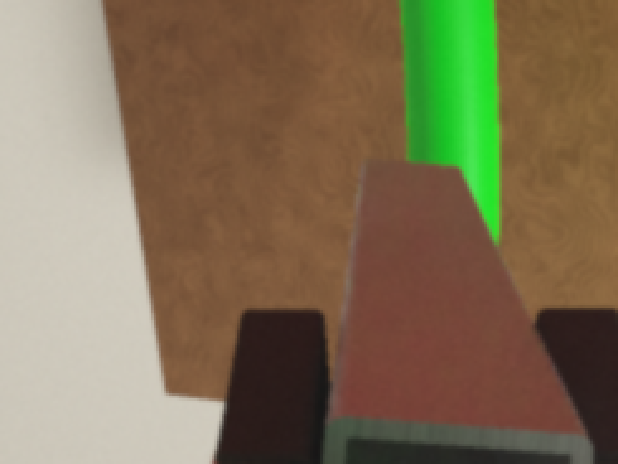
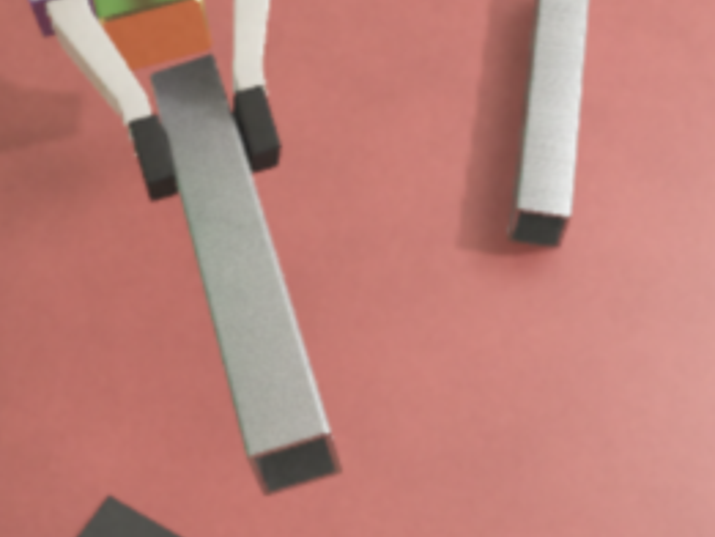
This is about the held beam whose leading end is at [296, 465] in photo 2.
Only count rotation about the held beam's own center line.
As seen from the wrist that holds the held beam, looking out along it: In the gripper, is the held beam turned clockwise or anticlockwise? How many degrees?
Clockwise, 6°
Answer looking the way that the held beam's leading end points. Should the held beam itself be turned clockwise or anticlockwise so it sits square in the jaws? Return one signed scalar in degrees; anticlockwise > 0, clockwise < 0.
6
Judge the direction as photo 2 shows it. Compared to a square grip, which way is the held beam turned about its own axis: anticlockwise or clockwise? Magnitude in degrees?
Anticlockwise, 6°
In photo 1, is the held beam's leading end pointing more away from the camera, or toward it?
Away
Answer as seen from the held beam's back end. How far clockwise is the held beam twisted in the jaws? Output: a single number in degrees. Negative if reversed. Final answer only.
6
